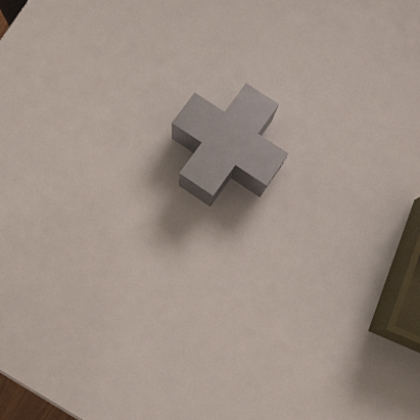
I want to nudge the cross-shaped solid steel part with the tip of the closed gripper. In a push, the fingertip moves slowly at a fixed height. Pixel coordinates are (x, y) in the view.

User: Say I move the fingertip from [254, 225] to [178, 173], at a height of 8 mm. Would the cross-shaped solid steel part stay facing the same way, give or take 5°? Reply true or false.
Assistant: false

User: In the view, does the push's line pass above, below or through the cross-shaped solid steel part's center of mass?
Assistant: Below it

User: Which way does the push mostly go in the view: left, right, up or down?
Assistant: left
